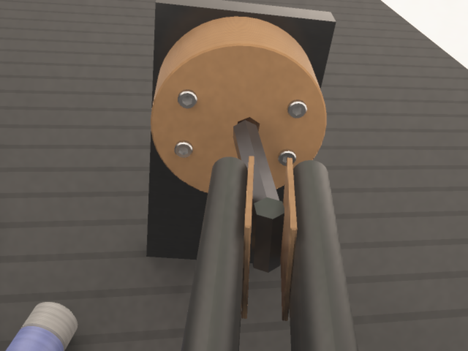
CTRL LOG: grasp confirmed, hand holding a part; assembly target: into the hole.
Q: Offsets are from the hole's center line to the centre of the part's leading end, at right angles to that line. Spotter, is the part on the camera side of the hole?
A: Yes

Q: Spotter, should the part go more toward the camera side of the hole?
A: No

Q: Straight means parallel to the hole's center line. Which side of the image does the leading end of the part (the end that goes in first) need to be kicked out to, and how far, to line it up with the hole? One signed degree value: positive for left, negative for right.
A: -5°

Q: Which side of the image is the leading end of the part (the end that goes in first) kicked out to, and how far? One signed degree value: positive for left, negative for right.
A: 5°

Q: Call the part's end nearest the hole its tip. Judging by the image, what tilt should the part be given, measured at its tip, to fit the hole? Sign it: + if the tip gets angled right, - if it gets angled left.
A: 5°

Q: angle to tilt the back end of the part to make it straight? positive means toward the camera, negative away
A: +3°

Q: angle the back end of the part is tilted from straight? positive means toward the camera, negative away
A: -3°

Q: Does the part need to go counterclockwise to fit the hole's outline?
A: No

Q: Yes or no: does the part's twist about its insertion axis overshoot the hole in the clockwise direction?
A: No

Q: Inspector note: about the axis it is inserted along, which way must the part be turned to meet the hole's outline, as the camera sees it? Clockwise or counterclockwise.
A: clockwise

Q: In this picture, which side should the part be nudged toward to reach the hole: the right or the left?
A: It should be nudged toward the right.

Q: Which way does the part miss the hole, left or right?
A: left

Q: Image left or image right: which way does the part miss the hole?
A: Image left
